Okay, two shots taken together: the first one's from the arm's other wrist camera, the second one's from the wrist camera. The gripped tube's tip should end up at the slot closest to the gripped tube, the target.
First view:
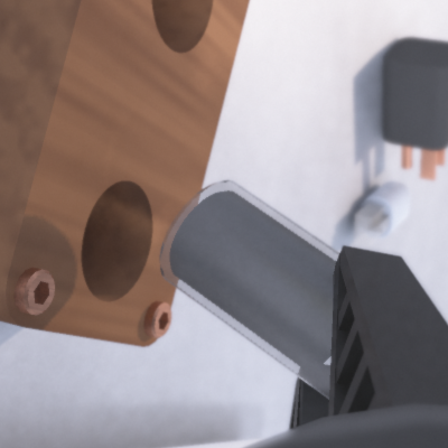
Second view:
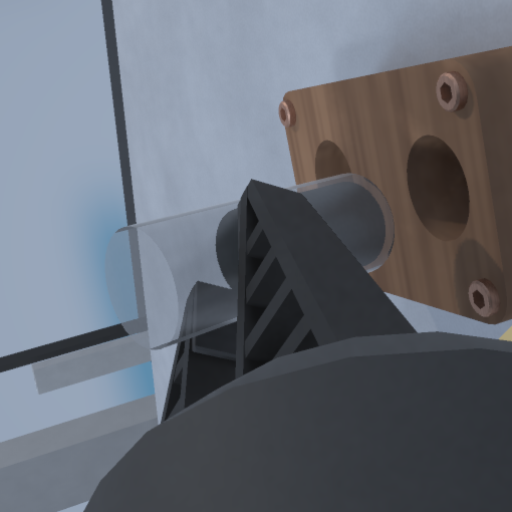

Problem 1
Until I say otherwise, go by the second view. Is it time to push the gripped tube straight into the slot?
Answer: Not yet. Tilt the gripped tube's tail end 21.3° away from the camera, pivoting on its leading end. Shift the gripped tube 2 mm up in the image and 5 mm toward the camera. Then push it straight in.
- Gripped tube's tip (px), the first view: [197, 228]
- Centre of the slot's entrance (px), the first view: [119, 241]
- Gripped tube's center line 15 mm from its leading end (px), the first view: [271, 280]
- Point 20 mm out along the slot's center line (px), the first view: [226, 265]
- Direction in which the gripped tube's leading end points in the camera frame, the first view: [-0.80, -0.55, 0.24]
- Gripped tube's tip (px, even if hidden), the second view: [357, 222]
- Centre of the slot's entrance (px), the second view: [436, 188]
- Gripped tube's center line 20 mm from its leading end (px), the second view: [281, 245]
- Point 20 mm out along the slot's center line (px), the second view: [342, 213]
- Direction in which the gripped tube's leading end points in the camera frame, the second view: [0.74, -0.21, 0.63]
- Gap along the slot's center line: 15 mm
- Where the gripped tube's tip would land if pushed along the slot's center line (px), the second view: [426, 204]
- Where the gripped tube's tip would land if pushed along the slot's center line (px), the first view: [115, 211]
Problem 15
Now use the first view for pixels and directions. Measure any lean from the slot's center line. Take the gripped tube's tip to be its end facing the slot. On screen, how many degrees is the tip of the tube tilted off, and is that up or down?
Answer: 21.3°, up
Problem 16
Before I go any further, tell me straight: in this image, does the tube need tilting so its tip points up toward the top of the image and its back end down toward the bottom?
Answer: No
